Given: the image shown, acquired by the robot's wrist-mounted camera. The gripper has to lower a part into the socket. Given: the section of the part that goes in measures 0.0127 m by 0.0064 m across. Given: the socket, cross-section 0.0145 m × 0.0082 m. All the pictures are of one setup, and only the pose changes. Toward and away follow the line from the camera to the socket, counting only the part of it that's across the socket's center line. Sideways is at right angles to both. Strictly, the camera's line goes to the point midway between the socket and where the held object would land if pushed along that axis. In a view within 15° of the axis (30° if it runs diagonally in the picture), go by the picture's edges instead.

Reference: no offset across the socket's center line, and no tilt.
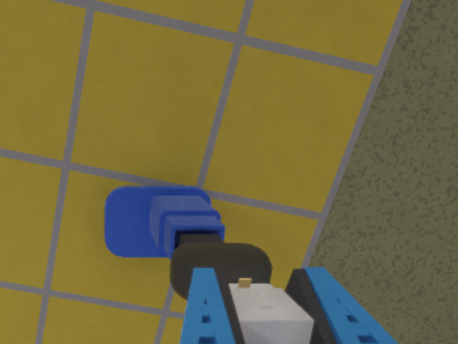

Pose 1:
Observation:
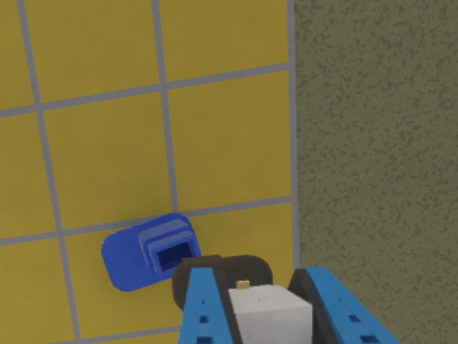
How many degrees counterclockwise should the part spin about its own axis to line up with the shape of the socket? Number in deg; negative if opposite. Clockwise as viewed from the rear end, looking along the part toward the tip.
13
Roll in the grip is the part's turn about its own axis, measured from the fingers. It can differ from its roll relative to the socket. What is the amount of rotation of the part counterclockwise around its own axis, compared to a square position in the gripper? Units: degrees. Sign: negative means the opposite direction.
7
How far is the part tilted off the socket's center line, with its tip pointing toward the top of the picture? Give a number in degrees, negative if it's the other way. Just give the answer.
0

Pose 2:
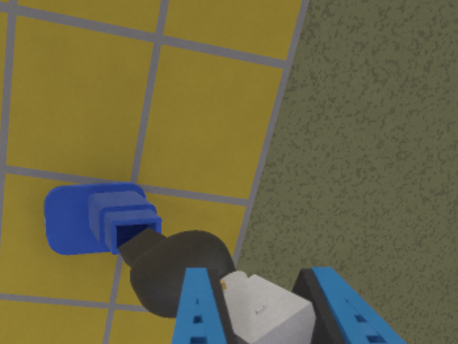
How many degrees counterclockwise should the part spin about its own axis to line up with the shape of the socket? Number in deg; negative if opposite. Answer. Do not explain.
-27
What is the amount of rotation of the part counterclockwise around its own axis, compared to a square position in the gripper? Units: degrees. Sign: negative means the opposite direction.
29

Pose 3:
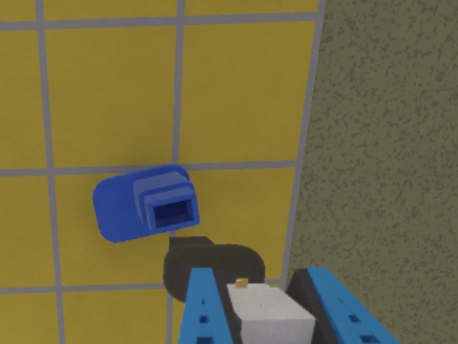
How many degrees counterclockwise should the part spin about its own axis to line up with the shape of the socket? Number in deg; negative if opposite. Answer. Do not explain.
13
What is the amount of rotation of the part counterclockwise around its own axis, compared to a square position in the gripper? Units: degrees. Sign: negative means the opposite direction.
0
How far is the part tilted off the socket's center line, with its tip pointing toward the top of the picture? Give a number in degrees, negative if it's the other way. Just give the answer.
-1

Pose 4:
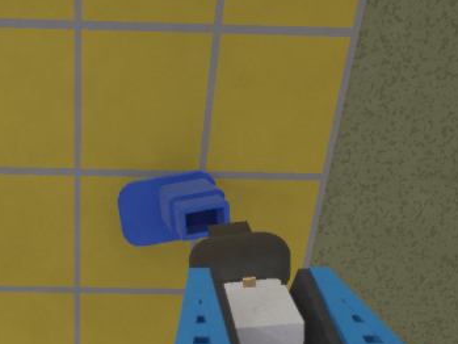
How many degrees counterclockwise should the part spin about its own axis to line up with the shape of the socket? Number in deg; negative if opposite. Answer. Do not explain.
0
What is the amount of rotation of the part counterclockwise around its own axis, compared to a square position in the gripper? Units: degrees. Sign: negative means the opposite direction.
10
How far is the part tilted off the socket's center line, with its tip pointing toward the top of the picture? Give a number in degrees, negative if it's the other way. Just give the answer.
4

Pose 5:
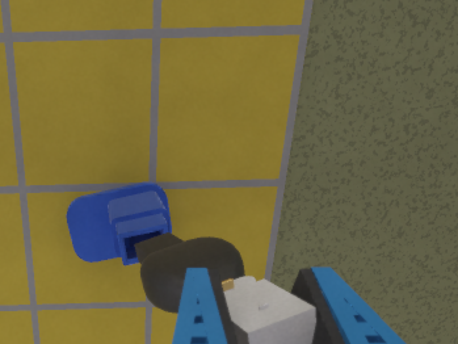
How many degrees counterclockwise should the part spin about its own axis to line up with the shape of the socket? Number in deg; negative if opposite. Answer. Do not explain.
-3
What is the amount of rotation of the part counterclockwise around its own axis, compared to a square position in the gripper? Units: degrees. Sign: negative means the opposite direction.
16

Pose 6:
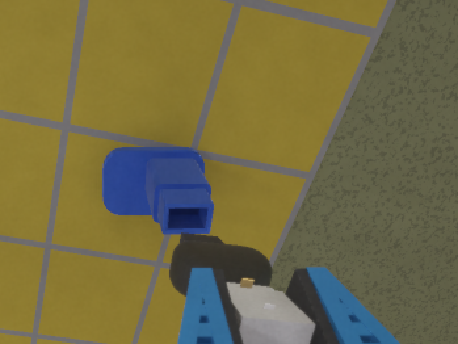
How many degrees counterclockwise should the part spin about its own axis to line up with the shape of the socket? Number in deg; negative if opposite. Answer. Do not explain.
7
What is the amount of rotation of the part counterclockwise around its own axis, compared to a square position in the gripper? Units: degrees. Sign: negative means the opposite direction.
-7
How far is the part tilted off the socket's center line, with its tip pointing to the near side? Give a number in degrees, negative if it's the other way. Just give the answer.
-11

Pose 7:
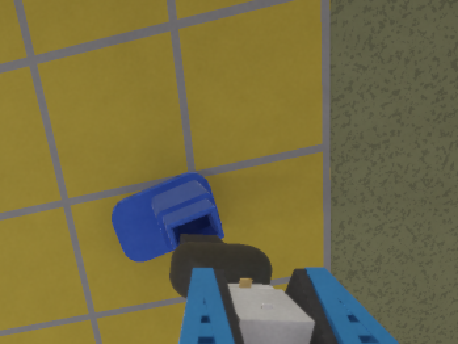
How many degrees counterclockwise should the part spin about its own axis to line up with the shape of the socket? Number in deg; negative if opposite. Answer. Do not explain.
25
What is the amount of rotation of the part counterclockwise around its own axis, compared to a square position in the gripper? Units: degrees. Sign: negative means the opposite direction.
-3
